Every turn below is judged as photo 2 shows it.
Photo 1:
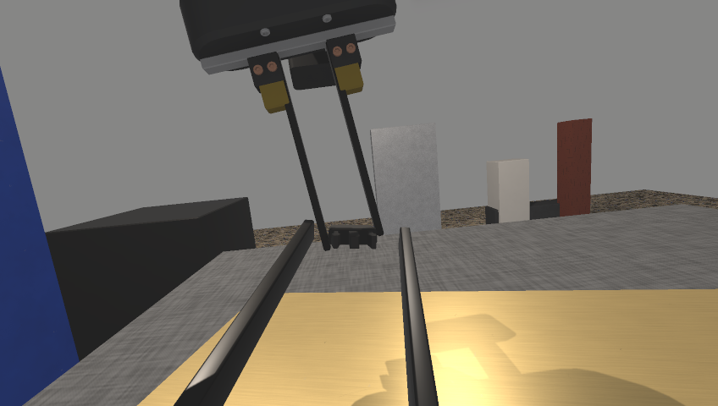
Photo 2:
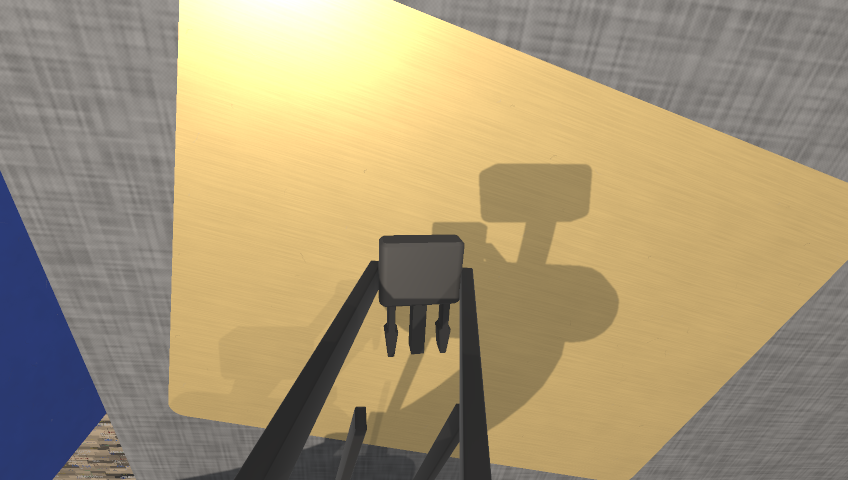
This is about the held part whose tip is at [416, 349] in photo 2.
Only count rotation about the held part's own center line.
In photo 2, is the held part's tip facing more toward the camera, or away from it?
away
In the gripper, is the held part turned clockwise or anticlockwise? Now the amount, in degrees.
anticlockwise, 16°
